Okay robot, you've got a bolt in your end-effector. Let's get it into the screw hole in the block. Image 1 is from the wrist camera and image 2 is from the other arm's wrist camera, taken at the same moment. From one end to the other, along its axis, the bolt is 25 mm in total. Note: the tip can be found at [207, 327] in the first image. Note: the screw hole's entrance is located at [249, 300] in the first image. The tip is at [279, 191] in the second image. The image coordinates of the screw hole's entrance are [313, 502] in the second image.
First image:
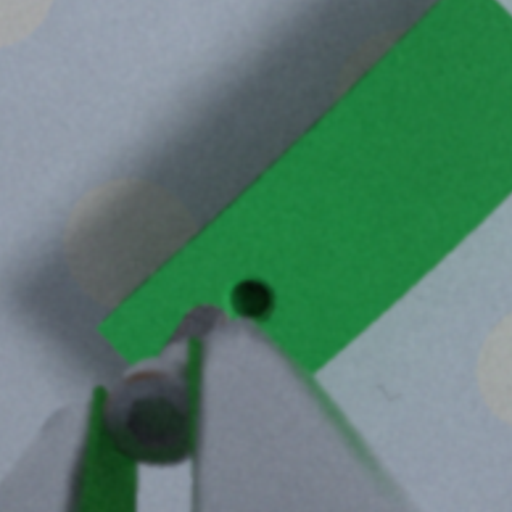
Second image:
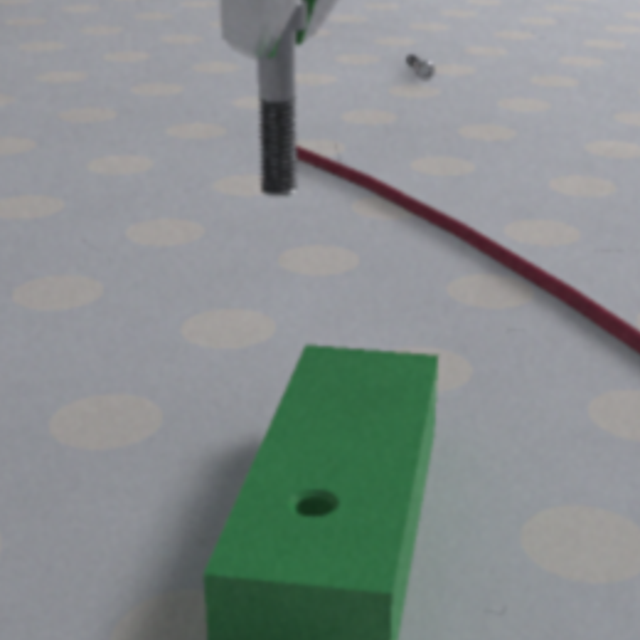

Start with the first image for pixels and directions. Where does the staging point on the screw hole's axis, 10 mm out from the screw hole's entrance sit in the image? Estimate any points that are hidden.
[240, 320]
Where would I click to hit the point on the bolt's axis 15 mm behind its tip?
[179, 378]
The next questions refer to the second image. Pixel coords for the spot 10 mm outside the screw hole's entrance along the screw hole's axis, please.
[313, 443]
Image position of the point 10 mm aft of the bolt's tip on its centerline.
[277, 116]
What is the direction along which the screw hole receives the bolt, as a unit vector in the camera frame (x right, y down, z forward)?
[-0.02, 0.89, 0.46]
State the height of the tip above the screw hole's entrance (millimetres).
44 mm
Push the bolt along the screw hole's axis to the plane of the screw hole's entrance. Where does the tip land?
[284, 473]
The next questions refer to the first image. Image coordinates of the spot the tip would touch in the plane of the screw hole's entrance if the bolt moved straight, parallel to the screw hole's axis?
[256, 236]
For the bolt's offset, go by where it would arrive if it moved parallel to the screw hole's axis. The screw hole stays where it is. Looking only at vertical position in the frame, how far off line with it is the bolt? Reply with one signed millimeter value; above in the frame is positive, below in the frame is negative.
+9 mm
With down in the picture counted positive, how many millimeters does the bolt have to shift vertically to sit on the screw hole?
9 mm
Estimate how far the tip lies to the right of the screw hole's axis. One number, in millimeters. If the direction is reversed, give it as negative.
1
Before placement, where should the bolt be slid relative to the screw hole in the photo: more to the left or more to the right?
It should be slid more to the left.
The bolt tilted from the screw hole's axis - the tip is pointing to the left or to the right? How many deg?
0.0°
